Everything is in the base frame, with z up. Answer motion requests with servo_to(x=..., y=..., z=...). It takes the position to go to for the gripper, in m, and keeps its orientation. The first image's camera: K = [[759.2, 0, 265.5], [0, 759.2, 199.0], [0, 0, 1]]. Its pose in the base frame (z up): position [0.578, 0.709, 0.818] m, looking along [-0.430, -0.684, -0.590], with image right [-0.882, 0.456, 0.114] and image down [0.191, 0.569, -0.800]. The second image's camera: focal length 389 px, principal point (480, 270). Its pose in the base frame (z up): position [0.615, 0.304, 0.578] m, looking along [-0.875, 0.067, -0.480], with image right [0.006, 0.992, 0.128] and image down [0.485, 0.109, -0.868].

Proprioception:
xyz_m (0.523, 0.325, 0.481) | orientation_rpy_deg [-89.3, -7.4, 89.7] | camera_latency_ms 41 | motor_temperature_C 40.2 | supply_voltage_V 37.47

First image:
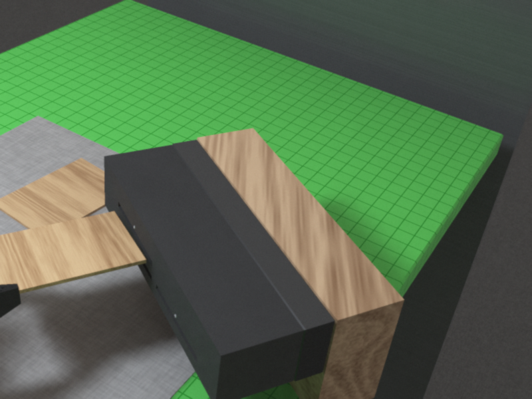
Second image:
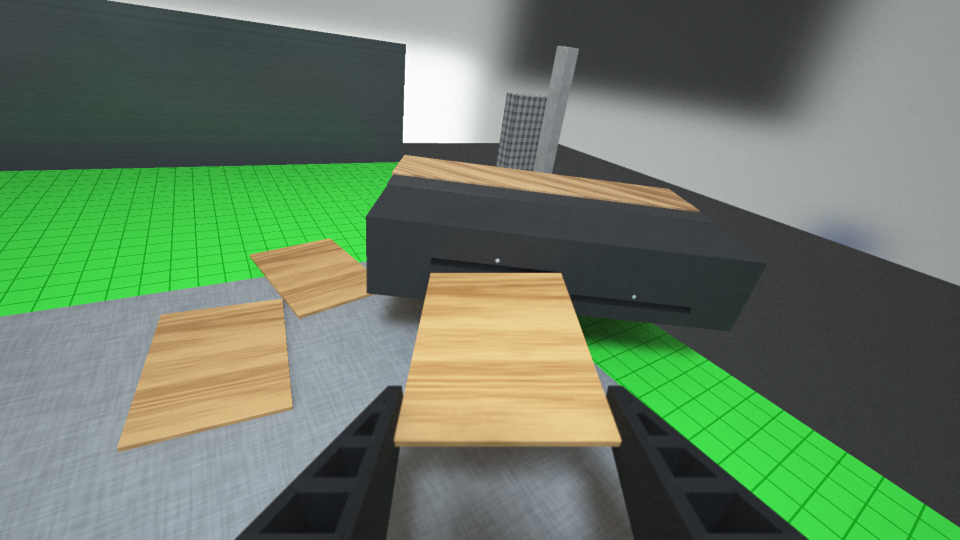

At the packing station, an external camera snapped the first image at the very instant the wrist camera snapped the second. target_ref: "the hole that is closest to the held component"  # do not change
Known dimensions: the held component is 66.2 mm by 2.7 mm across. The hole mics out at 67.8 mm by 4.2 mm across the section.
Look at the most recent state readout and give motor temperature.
40.2 C
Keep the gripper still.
servo_to(x=0.523, y=0.325, z=0.481)
